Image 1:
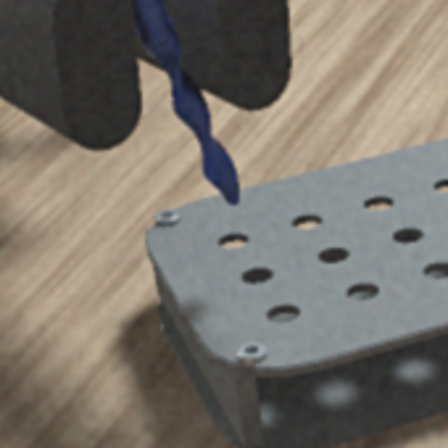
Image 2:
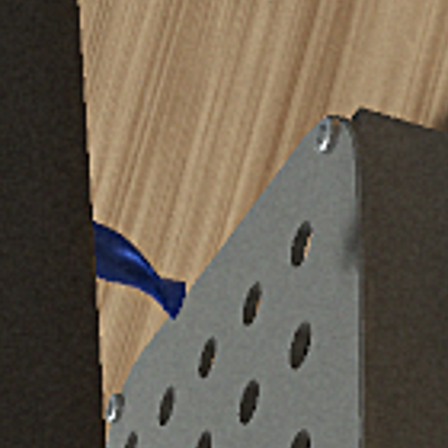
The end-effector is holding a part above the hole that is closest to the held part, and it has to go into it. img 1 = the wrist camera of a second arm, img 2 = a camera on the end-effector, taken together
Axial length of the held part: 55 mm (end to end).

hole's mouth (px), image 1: (257, 275)
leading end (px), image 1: (231, 196)
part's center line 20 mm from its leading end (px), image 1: (184, 94)
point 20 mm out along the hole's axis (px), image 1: (240, 159)
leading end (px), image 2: (178, 300)
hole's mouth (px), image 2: (300, 345)
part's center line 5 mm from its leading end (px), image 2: (138, 275)
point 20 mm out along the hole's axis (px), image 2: (116, 297)
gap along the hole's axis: 14.3 mm
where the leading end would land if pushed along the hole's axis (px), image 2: (309, 335)
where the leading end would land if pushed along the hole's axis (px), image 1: (243, 279)
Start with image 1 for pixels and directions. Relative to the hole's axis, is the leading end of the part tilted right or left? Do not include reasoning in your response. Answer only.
right
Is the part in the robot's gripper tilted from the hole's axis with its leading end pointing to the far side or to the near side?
far side
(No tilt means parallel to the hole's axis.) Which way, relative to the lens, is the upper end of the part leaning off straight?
Toward the lens
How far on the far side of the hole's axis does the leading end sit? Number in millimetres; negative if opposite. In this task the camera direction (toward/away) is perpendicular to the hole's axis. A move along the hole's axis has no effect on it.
-0.5
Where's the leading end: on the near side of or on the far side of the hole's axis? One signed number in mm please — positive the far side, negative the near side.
-0.5
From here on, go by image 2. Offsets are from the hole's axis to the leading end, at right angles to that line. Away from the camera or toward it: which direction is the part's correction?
Away from the camera.
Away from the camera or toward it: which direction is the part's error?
Toward the camera.
